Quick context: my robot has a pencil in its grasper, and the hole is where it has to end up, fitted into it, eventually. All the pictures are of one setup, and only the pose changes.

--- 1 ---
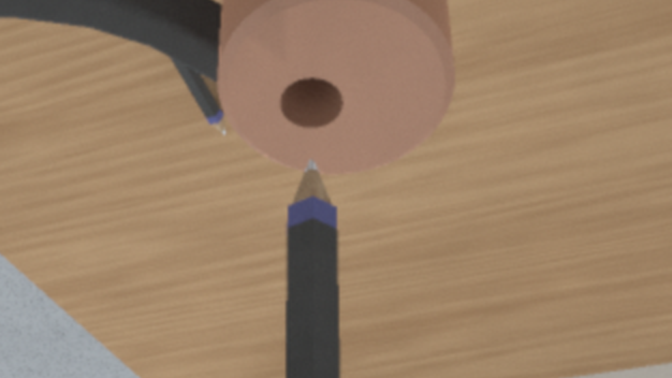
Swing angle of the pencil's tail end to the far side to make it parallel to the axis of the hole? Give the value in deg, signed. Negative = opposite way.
0.0
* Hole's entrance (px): [311, 103]
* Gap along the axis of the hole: 13 mm

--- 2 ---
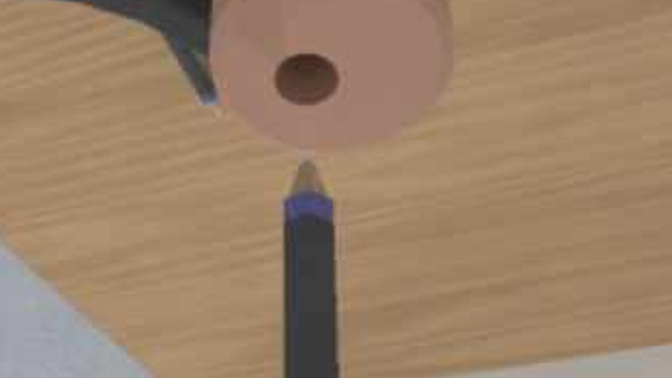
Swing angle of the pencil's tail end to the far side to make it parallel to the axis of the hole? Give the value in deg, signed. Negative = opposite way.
-1.1
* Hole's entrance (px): [306, 79]
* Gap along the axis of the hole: 11 mm

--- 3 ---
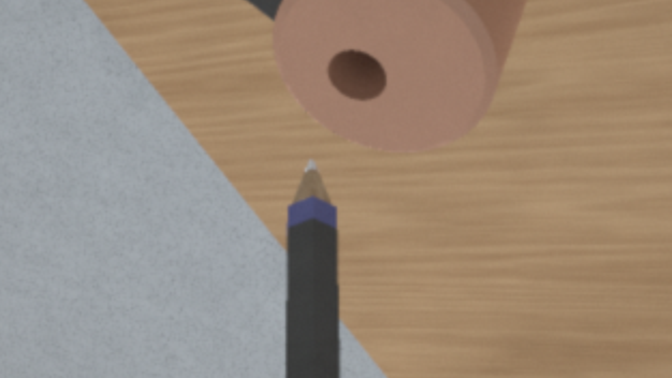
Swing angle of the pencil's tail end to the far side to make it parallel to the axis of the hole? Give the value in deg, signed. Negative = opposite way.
6.1
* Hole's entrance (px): [357, 75]
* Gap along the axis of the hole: 23 mm

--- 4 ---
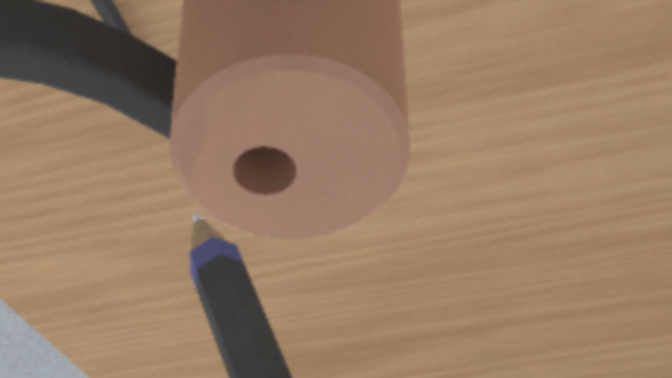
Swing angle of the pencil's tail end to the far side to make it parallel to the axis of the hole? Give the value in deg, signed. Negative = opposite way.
10.1
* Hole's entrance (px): [264, 171]
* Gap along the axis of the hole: 5 mm
